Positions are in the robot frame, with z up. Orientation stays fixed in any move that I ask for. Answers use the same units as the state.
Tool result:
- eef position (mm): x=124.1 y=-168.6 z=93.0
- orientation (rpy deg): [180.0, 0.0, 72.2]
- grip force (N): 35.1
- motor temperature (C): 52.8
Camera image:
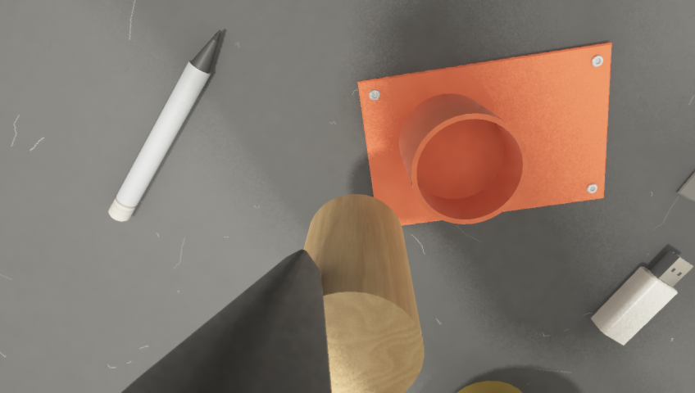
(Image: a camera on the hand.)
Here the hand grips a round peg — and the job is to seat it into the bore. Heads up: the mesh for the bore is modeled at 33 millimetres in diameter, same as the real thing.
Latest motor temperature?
52.8 C
